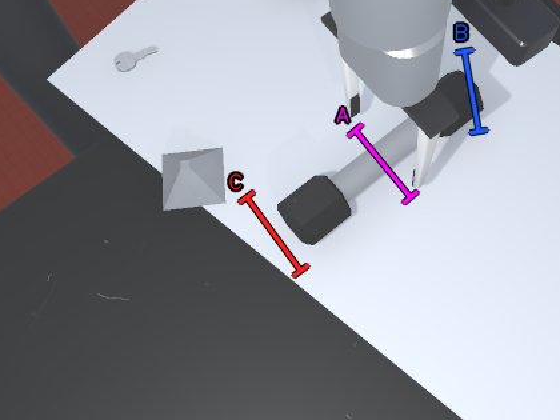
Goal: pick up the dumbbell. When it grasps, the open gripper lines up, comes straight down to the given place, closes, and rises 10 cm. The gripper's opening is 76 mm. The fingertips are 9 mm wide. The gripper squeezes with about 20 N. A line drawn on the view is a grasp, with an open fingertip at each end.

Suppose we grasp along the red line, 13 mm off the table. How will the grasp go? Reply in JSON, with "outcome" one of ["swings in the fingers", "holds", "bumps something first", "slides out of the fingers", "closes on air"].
{"outcome": "closes on air"}
